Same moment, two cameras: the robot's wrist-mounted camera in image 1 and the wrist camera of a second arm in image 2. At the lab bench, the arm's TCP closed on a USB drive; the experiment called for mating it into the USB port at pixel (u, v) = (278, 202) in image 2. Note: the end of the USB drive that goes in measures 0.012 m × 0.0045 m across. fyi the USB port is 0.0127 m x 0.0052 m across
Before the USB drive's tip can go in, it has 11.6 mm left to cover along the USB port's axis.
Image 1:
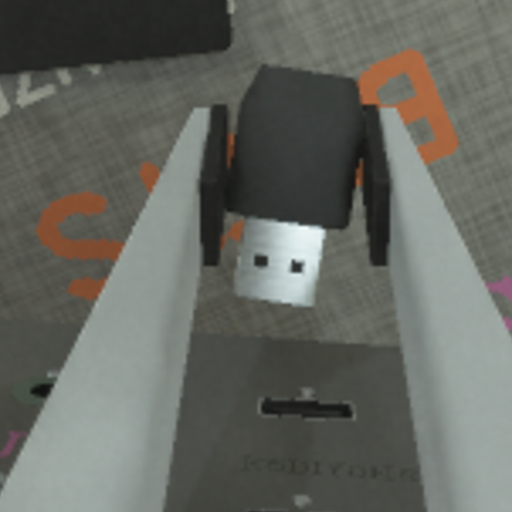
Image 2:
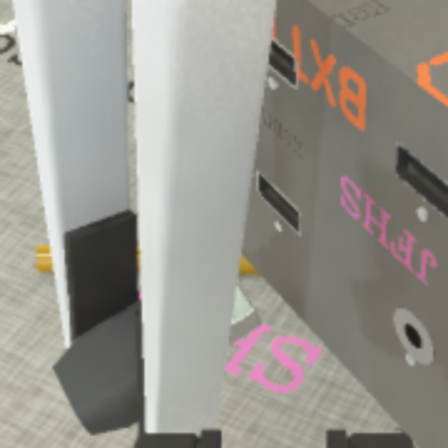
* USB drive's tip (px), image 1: (272, 300)
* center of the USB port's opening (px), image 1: (306, 409)
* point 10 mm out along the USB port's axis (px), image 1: (311, 343)
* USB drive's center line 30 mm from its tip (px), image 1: (304, 98)
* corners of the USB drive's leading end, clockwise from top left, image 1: (232, 292), (312, 304), (313, 309), (231, 296)
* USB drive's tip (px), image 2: (243, 295)
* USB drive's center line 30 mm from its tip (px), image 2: (92, 388)
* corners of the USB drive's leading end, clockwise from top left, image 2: (224, 266), (256, 310), (263, 325), (232, 281)
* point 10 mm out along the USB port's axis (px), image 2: (229, 226)
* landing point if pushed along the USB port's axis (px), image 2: (299, 266)
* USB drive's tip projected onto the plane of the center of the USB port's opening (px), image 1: (268, 373)
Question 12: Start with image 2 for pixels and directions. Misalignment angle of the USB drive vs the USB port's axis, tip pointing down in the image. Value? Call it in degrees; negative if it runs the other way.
-5
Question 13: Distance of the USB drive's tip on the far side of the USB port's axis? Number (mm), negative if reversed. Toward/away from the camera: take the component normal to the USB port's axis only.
4
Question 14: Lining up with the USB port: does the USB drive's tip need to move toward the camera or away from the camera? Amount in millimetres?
toward, 4 mm
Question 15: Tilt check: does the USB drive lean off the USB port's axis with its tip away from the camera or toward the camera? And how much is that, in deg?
toward, 14°
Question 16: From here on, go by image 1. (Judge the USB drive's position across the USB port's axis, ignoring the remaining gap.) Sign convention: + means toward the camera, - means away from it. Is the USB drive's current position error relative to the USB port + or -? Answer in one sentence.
The error is -.
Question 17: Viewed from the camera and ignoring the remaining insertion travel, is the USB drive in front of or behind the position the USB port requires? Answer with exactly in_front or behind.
behind
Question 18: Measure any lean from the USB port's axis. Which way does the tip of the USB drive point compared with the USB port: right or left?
Left
